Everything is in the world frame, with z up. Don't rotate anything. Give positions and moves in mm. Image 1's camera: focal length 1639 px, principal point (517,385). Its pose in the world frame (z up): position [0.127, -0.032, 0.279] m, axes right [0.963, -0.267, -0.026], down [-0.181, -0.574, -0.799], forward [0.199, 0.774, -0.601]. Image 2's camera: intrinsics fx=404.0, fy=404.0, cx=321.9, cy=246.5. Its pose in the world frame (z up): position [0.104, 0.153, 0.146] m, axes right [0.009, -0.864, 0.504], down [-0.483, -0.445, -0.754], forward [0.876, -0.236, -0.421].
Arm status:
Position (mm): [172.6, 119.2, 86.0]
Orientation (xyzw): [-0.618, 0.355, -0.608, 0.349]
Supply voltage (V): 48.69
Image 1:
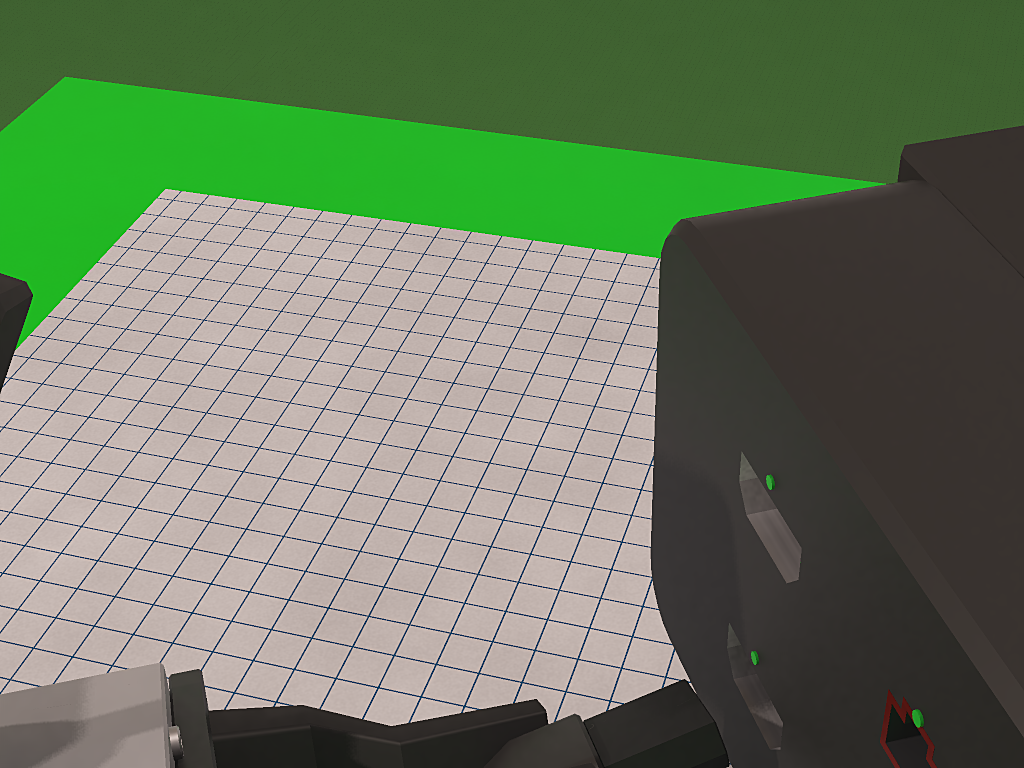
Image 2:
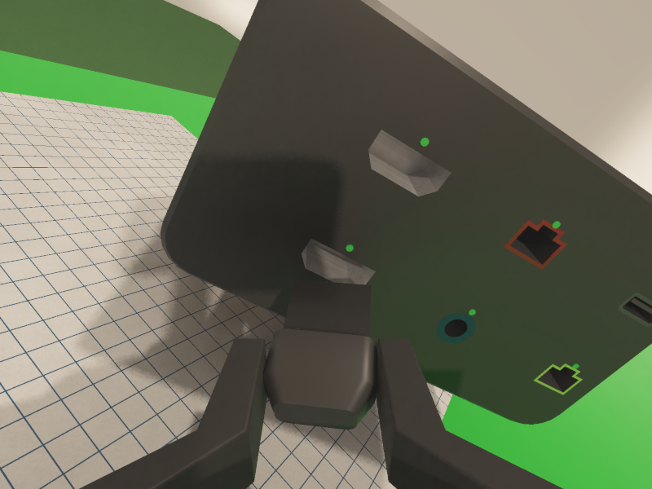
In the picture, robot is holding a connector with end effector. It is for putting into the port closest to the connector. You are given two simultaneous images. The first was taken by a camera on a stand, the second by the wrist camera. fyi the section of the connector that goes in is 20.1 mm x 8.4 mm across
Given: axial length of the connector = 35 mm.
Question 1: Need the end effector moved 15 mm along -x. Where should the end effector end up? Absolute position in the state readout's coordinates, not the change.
[157.6, 119.2, 86.0]
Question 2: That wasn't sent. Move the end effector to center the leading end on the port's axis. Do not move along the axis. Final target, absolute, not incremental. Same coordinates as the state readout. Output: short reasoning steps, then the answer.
Now at [172.6, 119.2, 86.0]
Move by [0.0, 1.0, 3.5]
x: 172.6 + 0.0 = 172.6
y: 119.2 + 1.0 = 120.2
z: 86.0 + 3.5 = 89.5
Answer: [172.6, 120.2, 89.5]
